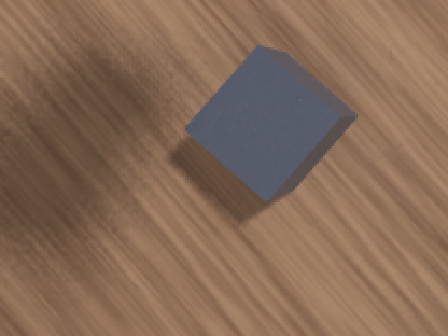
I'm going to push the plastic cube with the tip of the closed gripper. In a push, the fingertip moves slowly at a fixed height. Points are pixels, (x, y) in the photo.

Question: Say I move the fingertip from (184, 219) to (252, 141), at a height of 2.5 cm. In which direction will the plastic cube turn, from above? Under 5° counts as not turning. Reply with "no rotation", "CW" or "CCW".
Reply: no rotation
